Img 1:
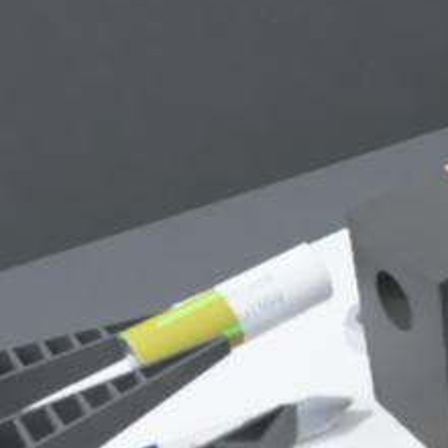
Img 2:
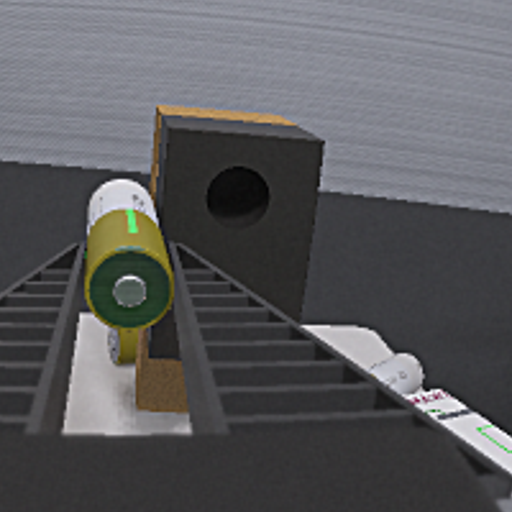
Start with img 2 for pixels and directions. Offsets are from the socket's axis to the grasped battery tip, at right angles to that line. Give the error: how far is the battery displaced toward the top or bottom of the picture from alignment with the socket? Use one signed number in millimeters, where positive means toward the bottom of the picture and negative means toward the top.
+2.8 mm
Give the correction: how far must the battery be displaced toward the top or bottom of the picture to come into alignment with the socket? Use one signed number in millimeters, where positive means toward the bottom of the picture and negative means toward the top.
-2.8 mm
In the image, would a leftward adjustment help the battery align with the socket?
No
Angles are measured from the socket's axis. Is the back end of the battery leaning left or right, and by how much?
Right, 2°
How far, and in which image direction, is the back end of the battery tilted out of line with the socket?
2° to the right
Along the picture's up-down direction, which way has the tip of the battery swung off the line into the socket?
Upward
